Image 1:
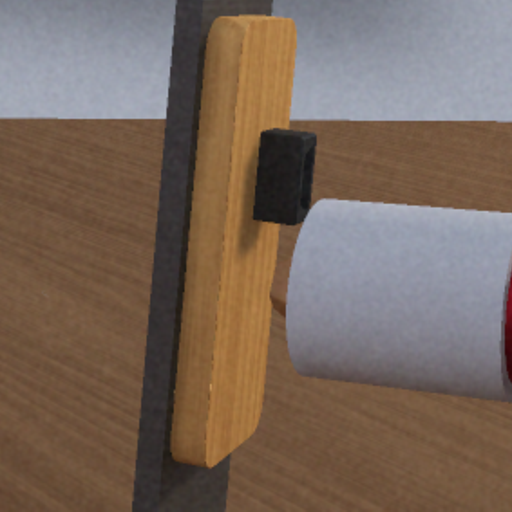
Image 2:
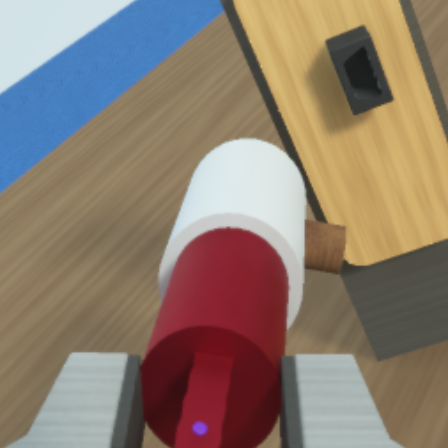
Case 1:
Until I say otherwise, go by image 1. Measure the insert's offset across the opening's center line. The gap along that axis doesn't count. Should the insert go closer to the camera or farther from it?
Farther

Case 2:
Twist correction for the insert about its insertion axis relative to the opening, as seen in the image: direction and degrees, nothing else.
counterclockwise 30.5°

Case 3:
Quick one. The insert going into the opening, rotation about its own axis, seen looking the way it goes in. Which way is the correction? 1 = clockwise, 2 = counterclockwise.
2

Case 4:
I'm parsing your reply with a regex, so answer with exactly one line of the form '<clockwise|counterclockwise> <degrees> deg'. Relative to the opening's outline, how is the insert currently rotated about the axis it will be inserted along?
clockwise 30.5 deg

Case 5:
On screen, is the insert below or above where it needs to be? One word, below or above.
below

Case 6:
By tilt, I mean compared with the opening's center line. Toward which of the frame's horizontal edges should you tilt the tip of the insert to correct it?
Toward the top edge

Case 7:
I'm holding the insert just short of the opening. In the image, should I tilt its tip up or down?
Up

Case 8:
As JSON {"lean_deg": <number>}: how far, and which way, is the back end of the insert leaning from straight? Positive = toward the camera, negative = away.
{"lean_deg": 5.0}
